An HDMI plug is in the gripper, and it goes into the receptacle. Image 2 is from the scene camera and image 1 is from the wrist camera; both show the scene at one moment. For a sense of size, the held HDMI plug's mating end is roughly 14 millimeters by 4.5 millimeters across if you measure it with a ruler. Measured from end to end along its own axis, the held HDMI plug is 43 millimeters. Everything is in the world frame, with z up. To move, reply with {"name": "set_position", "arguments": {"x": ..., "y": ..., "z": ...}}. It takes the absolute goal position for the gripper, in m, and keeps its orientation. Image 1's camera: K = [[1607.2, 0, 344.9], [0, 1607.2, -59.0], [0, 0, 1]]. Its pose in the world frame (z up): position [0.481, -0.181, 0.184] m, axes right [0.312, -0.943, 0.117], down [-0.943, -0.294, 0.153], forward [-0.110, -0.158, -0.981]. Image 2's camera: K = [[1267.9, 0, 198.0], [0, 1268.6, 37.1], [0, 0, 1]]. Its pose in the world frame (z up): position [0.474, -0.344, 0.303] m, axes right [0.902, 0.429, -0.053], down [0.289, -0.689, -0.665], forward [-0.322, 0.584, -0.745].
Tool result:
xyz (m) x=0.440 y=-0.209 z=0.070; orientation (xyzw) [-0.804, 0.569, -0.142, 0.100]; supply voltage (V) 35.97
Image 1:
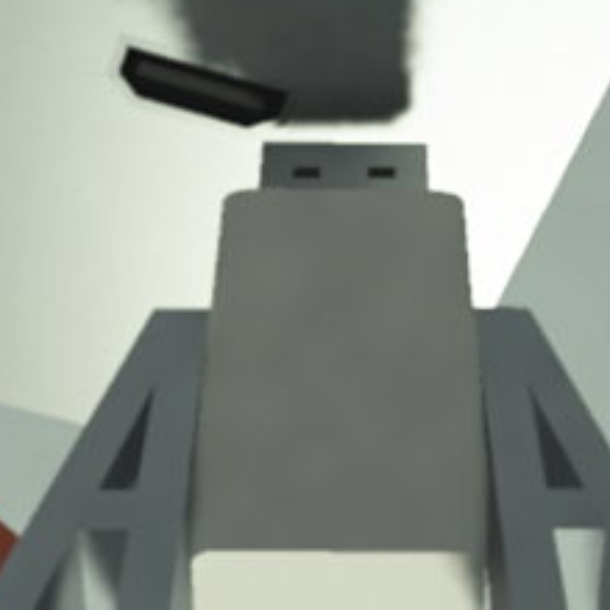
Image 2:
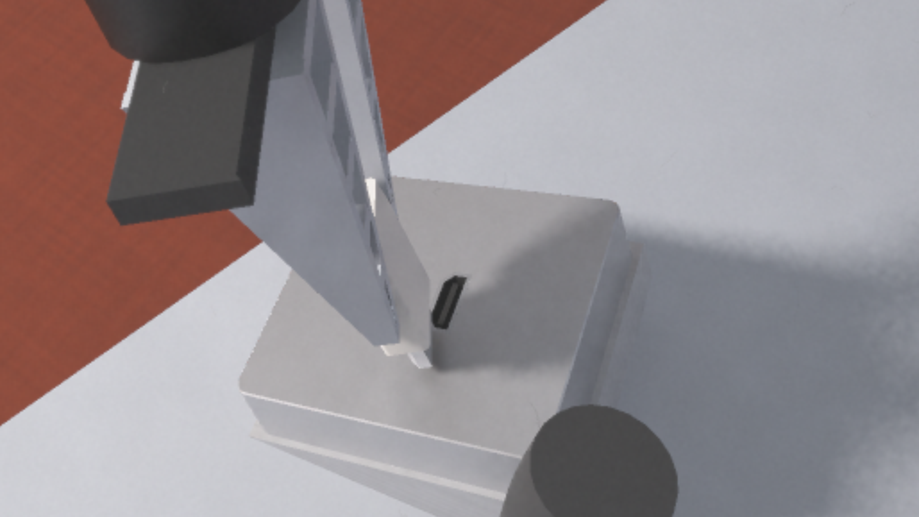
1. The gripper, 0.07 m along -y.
{"name": "set_position", "arguments": {"x": 0.440, "y": -0.279, "z": 0.070}}
